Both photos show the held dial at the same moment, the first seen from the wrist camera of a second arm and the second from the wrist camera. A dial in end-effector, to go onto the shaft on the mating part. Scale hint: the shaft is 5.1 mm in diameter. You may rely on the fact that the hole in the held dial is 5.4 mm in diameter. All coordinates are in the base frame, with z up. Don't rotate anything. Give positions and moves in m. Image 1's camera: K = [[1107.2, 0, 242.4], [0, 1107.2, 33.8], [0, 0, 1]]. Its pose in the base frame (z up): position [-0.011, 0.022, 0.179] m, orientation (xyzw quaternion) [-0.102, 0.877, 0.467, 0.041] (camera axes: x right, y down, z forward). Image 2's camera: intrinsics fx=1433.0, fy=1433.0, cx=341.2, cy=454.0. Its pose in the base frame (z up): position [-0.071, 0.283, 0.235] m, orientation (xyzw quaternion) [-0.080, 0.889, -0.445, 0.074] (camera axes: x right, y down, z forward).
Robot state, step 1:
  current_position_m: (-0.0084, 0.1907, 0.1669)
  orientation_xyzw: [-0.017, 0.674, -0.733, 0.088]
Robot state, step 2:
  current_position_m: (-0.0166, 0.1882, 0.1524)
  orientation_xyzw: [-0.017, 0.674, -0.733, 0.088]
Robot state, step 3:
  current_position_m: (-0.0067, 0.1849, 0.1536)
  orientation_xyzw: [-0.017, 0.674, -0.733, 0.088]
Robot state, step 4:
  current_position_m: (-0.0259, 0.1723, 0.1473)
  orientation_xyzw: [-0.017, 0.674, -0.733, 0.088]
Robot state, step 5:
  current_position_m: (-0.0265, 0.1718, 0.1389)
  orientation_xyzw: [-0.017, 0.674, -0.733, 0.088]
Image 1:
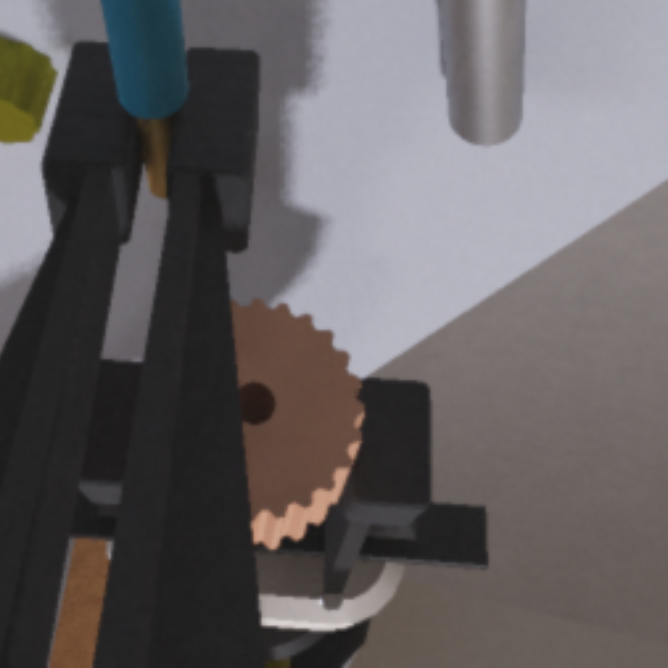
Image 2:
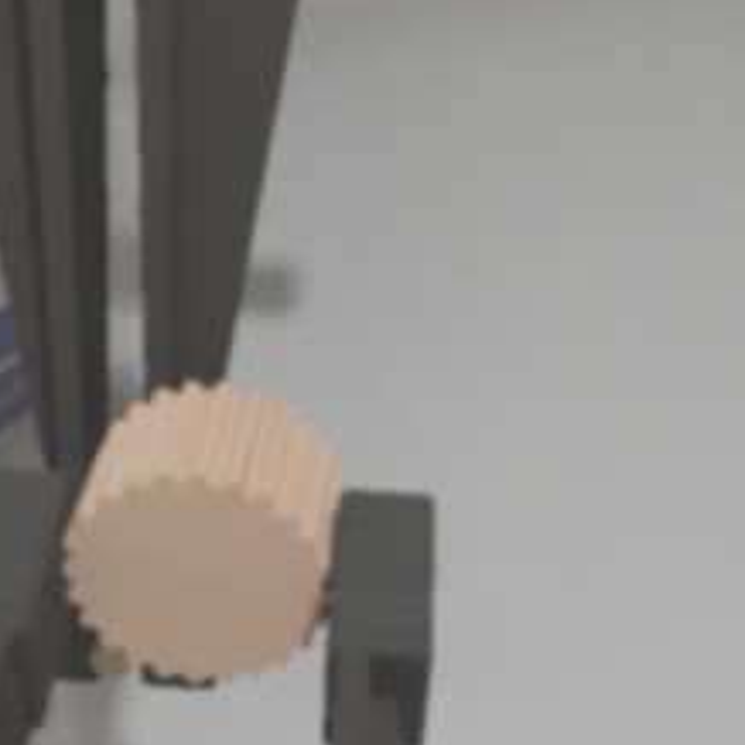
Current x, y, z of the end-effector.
(-0.0265, 0.1718, 0.1389)

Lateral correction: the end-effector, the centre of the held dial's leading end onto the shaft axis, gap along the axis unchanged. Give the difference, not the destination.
(0.0169, 0.0031, -0.0280)

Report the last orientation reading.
[-0.017, 0.674, -0.733, 0.088]

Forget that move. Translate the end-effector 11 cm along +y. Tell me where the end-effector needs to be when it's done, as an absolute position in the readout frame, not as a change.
(-0.0265, 0.2818, 0.1389)

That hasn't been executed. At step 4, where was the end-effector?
(-0.0259, 0.1723, 0.1473)
